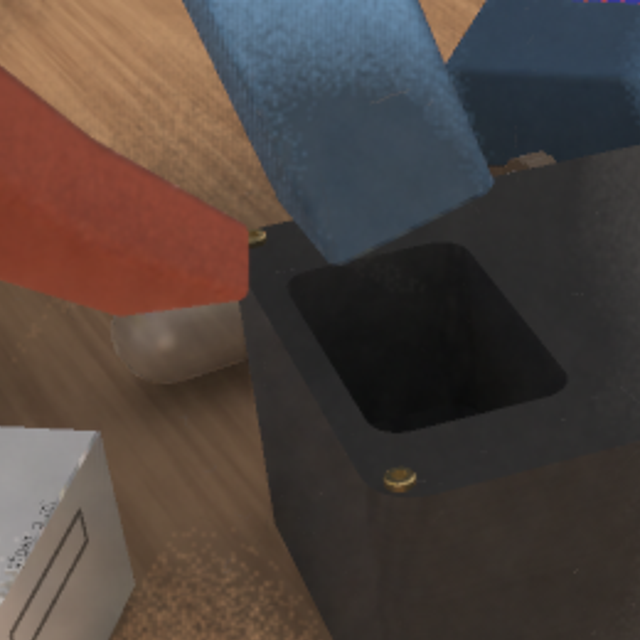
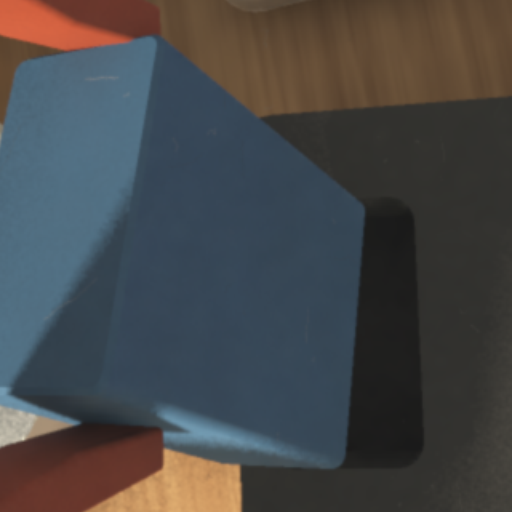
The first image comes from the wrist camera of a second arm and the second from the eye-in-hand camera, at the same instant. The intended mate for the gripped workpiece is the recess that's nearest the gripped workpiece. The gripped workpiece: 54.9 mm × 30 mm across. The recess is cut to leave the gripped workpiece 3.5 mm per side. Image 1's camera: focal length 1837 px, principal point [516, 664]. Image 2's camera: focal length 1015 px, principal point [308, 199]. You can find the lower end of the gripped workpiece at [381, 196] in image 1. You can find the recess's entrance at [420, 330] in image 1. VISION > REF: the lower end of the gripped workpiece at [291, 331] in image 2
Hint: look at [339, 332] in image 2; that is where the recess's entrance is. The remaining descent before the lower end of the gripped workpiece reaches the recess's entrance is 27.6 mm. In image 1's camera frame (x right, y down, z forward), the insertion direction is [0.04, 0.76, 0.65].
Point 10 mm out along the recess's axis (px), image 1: [416, 281]
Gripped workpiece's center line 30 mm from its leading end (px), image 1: [307, 31]
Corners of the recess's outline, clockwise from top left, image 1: [278, 277], [457, 236], [579, 389], [377, 439]
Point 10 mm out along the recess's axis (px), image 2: [331, 331]
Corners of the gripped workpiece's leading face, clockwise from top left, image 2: [248, 215], [363, 205], [342, 465], [218, 460]
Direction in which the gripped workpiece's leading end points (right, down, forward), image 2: [0.46, 0.35, 0.81]
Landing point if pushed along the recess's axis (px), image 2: [319, 331]
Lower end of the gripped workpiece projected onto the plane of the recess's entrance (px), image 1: [395, 335]
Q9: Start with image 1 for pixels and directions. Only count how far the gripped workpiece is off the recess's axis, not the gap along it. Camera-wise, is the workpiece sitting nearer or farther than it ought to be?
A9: nearer
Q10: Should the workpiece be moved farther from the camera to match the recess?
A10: Yes
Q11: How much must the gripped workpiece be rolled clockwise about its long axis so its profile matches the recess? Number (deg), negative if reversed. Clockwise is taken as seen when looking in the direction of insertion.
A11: -2
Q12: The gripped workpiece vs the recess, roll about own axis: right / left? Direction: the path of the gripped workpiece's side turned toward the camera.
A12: Left
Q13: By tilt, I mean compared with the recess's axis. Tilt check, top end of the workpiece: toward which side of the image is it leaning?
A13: Left
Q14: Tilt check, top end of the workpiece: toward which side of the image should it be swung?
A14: Right
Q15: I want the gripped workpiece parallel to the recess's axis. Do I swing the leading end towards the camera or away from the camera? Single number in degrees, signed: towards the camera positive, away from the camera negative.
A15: -10
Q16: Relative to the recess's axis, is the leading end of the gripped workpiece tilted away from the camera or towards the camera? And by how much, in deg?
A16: Towards, 10 deg
